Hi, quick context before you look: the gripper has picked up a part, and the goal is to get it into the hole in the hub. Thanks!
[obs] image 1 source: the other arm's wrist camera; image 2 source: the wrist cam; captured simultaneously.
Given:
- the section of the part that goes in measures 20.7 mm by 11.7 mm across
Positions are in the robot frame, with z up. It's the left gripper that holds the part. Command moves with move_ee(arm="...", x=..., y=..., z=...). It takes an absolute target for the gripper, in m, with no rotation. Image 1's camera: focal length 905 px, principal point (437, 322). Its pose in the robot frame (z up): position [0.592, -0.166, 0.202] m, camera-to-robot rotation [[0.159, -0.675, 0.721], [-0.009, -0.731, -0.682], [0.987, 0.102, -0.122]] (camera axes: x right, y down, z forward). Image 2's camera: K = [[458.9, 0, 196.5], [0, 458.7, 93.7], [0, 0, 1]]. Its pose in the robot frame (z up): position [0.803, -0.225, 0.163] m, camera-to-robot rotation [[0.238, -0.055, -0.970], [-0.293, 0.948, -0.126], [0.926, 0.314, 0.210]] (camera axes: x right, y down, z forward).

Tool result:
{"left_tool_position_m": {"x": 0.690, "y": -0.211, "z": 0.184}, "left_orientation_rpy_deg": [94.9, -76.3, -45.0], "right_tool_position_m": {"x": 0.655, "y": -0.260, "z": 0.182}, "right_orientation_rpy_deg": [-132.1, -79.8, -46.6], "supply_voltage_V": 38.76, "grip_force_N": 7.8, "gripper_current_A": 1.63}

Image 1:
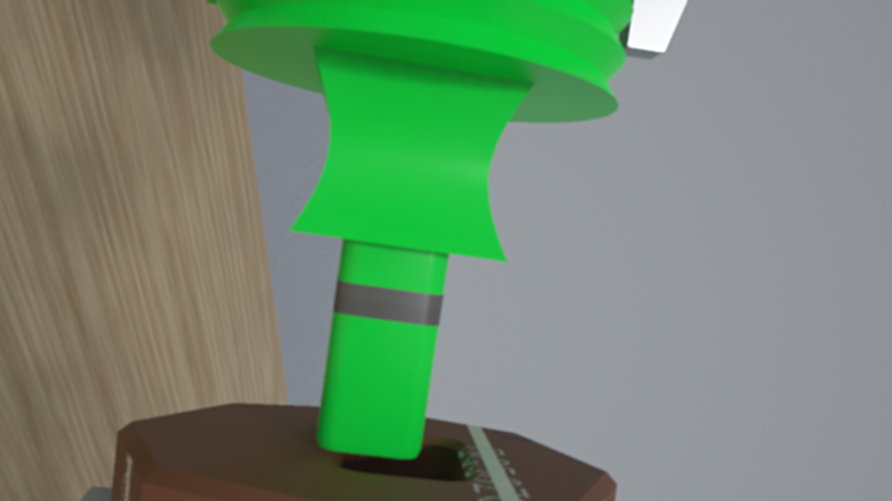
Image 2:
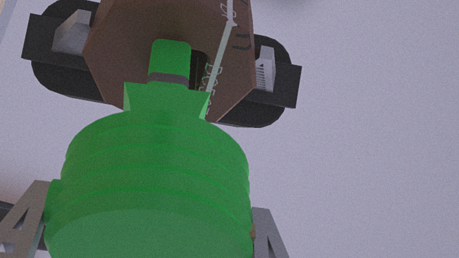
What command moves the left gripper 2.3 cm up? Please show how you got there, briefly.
Now at {"x": 0.690, "y": -0.211, "z": 0.184}
Move by {"x": 0.000, "y": 0.000, "z": 0.023}
x: 0.690 + 0.000 = 0.690
y: -0.211 + 0.000 = -0.211
z: 0.184 + 0.023 = 0.207
=> move_ee(arm="left", x=0.690, y=-0.211, z=0.207)
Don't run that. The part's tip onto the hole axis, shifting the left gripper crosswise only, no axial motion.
move_ee(arm="left", x=0.687, y=-0.208, z=0.189)
